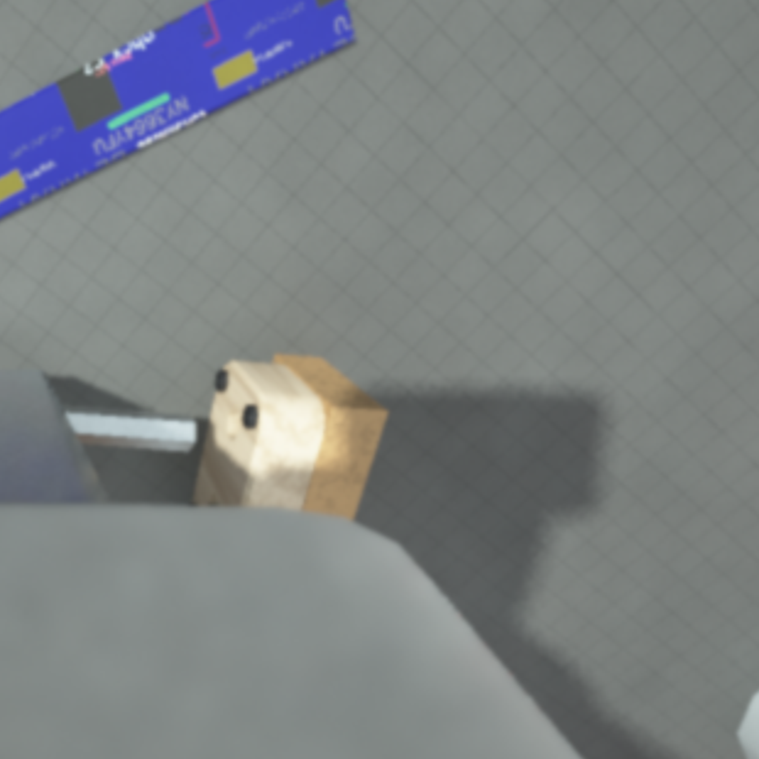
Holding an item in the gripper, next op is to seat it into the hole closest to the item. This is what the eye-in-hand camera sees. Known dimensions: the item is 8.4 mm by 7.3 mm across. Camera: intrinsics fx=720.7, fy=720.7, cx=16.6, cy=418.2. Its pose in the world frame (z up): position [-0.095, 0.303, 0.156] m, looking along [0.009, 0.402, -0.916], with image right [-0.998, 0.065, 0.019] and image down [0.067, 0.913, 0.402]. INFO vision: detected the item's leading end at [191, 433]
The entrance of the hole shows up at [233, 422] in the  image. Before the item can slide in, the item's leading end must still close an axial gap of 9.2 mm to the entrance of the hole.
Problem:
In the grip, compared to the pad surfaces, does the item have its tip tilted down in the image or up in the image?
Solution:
down

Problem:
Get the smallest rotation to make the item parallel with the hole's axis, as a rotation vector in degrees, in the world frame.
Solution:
[0, 0, 0]

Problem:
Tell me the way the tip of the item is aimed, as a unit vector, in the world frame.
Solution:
[-0.99, 0.16, 0.00]

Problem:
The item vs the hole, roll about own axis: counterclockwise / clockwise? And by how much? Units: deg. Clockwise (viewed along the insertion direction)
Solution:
Hard to tell from this view: probably between 25.0° clockwise and 7.0° counterclockwise. A closer look or another angle would help.

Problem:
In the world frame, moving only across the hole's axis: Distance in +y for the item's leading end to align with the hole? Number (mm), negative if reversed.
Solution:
-3.3

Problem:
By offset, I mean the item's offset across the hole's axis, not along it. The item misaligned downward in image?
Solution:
Yes

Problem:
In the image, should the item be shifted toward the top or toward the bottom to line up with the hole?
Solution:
Toward the top

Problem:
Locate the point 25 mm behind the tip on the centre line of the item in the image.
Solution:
[84, 425]

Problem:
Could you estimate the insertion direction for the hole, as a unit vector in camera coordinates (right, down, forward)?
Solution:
[1.00, 0.08, 0.05]

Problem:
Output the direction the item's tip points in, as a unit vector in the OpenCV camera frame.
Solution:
[1.00, 0.08, 0.05]

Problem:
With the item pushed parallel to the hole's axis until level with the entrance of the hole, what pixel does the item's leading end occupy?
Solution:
[231, 436]

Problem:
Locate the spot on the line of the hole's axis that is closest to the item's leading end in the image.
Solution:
[194, 419]

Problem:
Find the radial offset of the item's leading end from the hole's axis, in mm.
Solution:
3.4 mm
